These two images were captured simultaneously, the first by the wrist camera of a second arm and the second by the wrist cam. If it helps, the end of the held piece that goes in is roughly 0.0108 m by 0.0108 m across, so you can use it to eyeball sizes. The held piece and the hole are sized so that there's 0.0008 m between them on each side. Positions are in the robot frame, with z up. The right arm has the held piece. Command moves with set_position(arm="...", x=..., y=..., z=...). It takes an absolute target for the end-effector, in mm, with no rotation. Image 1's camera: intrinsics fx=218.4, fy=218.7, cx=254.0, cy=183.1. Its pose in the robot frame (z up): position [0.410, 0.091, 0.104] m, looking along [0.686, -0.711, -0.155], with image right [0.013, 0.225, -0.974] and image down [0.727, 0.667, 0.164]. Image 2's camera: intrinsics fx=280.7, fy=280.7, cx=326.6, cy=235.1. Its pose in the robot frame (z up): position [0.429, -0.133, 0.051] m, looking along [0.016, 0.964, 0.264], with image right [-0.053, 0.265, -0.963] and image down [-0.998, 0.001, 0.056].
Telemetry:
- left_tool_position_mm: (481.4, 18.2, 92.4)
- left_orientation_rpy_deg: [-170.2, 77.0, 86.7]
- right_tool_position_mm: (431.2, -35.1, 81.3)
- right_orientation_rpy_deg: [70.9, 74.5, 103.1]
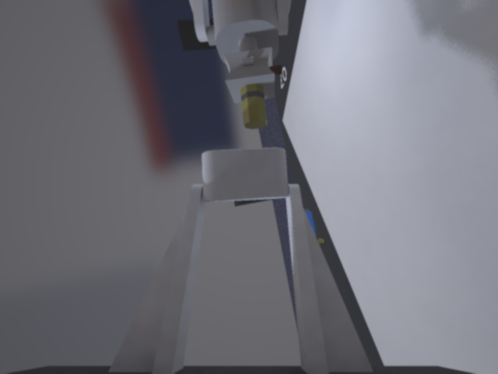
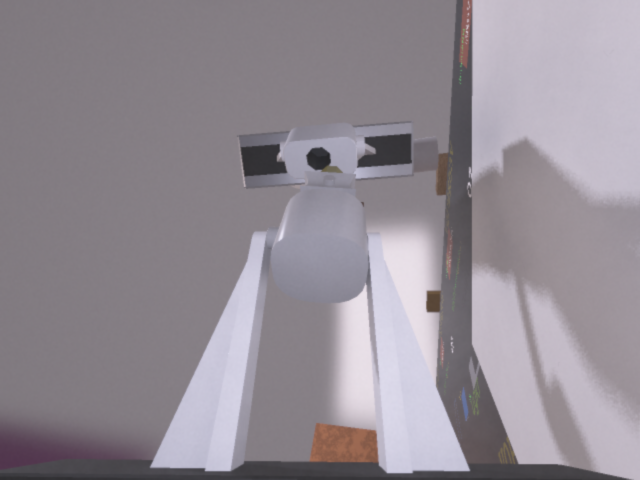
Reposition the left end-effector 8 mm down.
set_position(arm="left", x=481.4, y=18.2, z=84.4)
